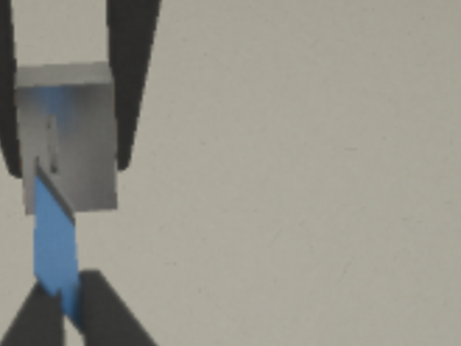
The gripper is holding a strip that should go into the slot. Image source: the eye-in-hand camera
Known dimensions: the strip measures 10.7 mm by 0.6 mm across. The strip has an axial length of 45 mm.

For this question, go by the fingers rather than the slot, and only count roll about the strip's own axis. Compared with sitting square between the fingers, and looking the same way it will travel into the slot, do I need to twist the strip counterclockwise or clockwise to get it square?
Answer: clockwise
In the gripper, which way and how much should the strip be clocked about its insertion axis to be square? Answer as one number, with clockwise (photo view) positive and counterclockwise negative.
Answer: 31°
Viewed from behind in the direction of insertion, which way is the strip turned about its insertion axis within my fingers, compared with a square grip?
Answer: Anticlockwise
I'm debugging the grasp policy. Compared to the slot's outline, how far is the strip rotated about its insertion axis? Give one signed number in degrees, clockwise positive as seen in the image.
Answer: -31°
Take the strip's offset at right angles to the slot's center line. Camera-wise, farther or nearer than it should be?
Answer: Farther
